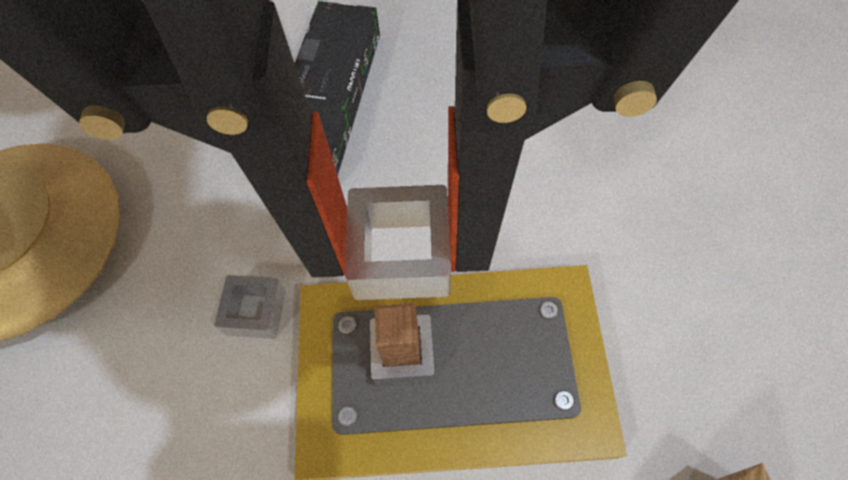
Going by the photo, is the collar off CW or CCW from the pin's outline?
It's off 2.1° CW.
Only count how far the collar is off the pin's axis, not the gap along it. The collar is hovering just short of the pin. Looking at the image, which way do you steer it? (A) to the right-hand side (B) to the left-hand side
B
